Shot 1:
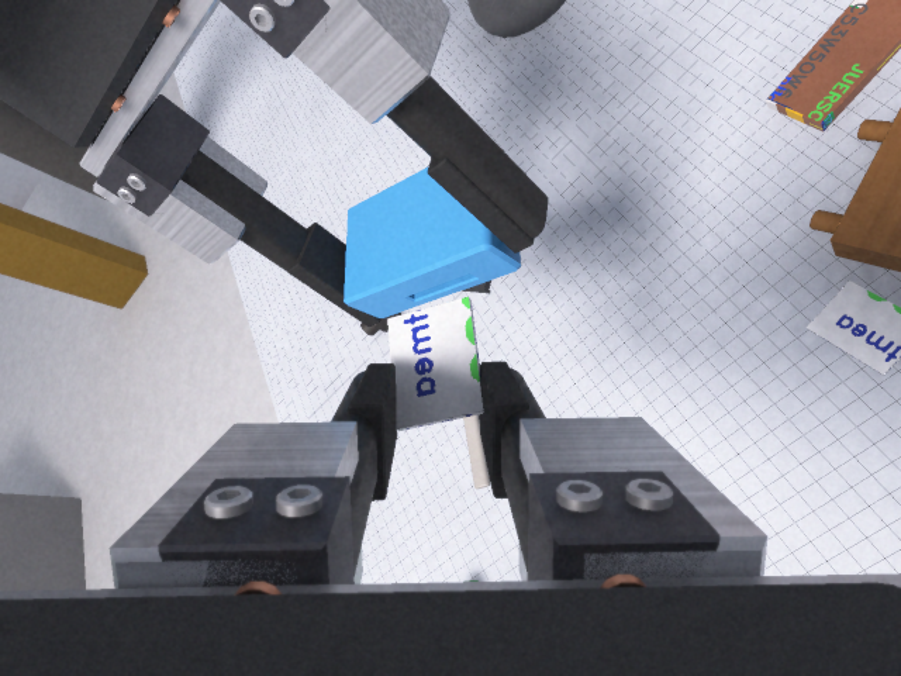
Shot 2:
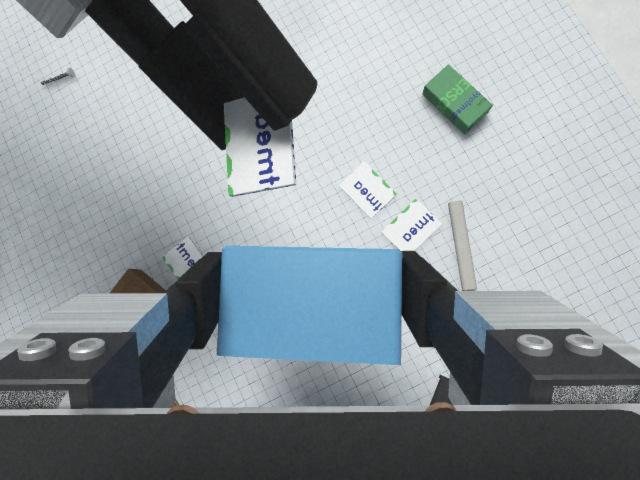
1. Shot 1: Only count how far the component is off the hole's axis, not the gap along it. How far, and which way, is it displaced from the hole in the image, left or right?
3.6 mm left

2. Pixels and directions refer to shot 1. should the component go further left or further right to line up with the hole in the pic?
further right

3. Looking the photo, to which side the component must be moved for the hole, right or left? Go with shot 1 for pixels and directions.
Right

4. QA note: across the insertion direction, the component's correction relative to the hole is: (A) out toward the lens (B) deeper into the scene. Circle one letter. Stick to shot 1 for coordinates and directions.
B

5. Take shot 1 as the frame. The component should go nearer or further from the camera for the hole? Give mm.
Further, 23.2 mm.

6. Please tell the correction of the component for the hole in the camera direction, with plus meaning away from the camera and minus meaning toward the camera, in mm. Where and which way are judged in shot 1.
+23.2 mm

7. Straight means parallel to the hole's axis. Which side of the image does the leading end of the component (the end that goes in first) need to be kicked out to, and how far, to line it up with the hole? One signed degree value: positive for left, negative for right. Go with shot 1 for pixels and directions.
-5°

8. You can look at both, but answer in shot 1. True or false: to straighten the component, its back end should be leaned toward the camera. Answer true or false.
false

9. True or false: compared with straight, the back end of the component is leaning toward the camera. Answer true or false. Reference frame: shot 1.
true

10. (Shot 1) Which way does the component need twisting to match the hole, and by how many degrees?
Counterclockwise, 17°

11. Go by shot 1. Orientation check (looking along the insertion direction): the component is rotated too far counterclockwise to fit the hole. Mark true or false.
False

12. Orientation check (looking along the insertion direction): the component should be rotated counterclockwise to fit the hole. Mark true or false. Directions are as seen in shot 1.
True

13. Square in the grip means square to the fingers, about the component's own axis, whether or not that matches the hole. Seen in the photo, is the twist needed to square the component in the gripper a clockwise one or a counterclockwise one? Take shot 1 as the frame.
It's a clockwise twist.

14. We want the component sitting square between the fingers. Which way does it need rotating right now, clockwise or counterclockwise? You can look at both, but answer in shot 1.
It needs rotating clockwise, by 22°.

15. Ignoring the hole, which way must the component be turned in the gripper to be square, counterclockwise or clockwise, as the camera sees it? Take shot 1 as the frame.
It must be turned clockwise in the gripper.
